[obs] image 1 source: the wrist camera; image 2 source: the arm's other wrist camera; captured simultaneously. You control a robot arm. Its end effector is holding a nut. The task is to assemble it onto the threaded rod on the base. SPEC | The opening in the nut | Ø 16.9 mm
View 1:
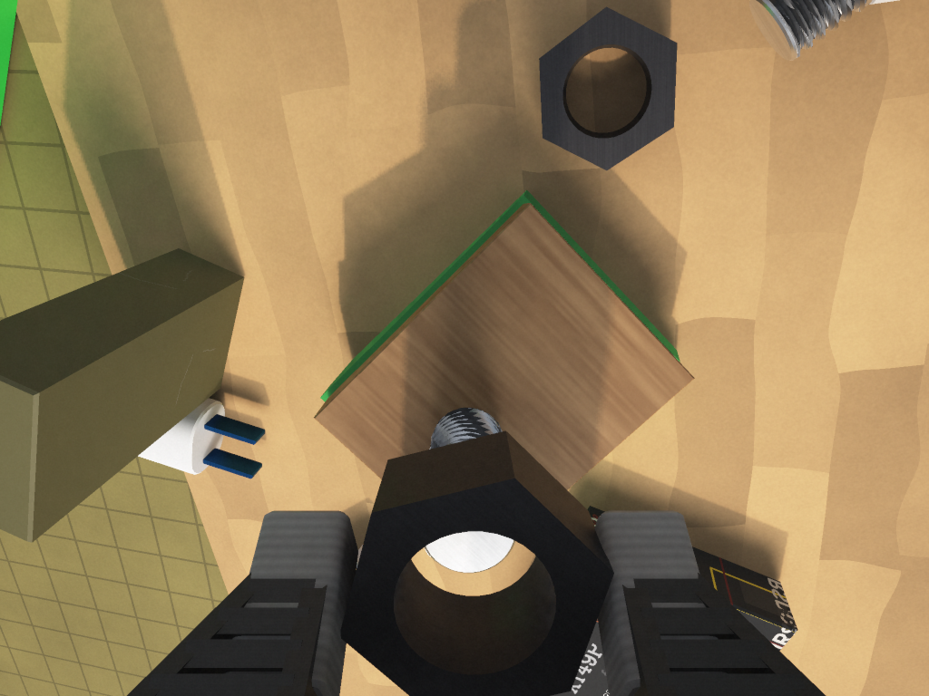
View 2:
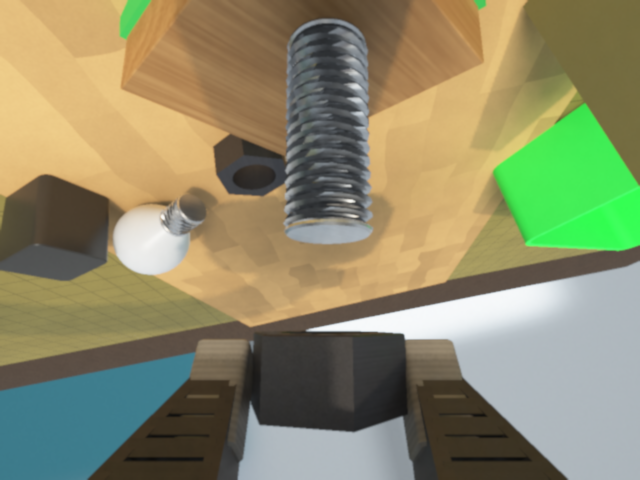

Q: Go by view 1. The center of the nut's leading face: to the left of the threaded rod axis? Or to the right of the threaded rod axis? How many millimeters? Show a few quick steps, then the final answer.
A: Leading end at (472, 536), threaded rod at (468, 531)
Gap along the axis ≈ 16.9 mm
Pushed straight on, it lands at (471, 478)
Its miss has a component of 3.8 px to the right
Scale that way ≈ 6.45 px/mm
Offset = 3.8 / 6.45 = 0.6 mm
Answer: 0.6 mm right
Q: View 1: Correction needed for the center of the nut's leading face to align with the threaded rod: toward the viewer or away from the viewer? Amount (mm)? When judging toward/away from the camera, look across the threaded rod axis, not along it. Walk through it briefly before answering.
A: View 1: leading end at (472, 536), threaded rod at (468, 531)
View 2: leading end at (325, 332), threaded rod at (328, 235)
Let g be the gap along the axis, d the offset away from view 1's camera, and s the offset to the right in view 1
s ≈ 0.6 mm
In view 1 it looks 0.7 mm out along the axis: 0.49 g + 0.87 d - 0.01 s = 0.7
In view 2 it looks 18.4 mm out along the axis: 0.97 g - 0.23 d = 18.4
Solving: g = 16.9 mm, d = -8.7 mm
Answer: 8.7 mm away
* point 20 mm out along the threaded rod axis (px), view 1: (469, 614)
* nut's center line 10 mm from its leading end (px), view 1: (474, 584)
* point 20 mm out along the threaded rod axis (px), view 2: (328, 353)
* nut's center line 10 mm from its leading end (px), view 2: (325, 388)
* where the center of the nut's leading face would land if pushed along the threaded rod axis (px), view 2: (325, 245)
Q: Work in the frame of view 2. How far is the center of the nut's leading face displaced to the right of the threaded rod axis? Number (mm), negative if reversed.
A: -0.6
